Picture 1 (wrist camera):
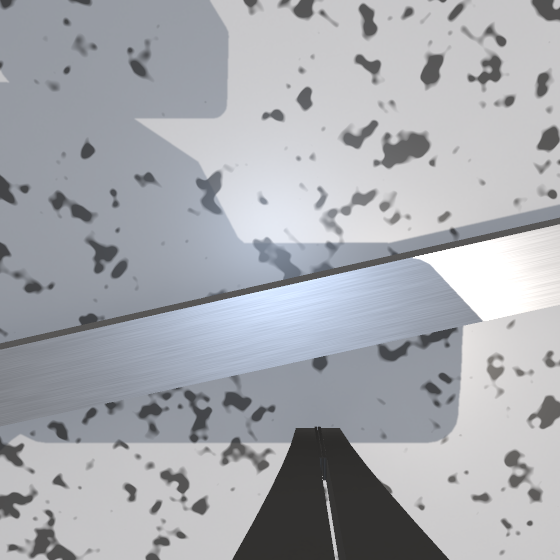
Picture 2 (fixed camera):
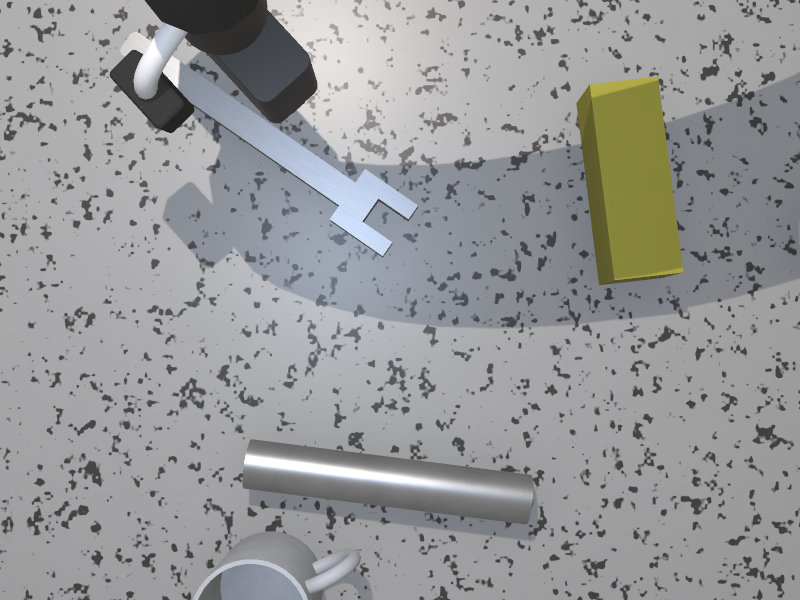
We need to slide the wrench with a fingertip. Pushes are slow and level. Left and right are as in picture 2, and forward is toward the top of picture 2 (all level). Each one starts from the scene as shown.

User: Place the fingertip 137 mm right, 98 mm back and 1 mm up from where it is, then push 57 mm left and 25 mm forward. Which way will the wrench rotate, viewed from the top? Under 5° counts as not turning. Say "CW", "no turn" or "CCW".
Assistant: no turn

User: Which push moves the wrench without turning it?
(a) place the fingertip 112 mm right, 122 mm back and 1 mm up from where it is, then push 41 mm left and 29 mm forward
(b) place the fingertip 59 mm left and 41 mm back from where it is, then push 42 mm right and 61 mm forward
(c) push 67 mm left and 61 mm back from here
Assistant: (a)

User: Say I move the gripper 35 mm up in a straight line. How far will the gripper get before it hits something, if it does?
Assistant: All the way

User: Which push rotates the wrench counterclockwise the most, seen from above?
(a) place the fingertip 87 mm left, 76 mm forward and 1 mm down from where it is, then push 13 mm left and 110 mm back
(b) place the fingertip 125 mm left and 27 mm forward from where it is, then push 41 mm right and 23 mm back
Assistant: (a)

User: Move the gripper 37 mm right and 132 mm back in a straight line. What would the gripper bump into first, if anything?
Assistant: The wrench

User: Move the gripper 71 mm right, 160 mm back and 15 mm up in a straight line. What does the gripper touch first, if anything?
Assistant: The wrench

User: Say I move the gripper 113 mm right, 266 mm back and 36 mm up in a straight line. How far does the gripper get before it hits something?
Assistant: About 40 mm
